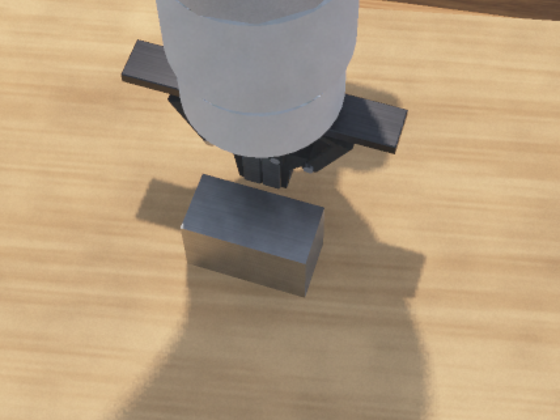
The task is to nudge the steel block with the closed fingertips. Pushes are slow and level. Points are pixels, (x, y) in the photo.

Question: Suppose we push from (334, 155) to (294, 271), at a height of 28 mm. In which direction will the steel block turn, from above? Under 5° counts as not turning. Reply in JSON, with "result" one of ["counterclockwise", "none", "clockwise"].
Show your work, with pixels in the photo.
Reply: In the photo, it goes mostly down.
The center of mass is at (254, 236). Projected to the push's height, it's at (253, 225).
The push's line passes right of the center of mass.
Pushing down, right of the center of mass, turns it clockwise.
Answer: {"result": "clockwise"}
